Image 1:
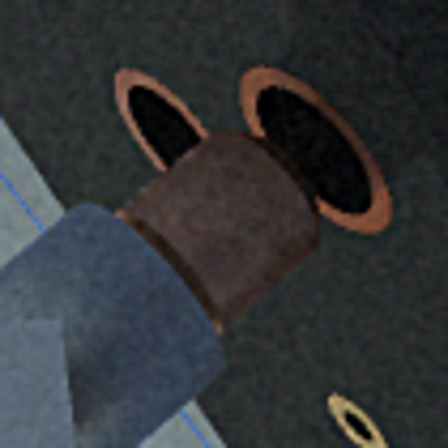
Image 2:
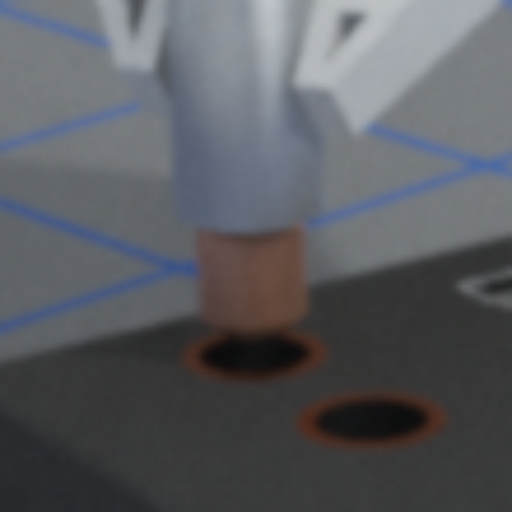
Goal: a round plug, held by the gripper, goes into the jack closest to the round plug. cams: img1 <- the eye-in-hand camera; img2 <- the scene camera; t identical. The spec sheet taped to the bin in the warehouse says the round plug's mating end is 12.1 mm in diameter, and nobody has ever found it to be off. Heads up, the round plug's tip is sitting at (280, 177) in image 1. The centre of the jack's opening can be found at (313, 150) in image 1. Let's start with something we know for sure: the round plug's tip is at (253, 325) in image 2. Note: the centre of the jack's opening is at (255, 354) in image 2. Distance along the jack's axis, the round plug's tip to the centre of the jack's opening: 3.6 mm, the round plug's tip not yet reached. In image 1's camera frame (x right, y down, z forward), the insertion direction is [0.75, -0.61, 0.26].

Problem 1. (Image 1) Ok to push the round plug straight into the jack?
Yes. It's lined up and straight, so slide it straight in.
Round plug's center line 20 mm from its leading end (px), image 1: (88, 340)
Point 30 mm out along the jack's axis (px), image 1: (24, 396)
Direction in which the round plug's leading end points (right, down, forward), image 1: [0.75, -0.61, 0.27]
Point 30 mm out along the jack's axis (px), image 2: (246, 100)
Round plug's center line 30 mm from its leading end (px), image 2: (244, 70)
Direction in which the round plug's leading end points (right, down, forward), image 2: [0.00, 0.96, 0.30]
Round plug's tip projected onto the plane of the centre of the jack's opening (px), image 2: (254, 355)
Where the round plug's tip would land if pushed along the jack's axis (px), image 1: (312, 150)
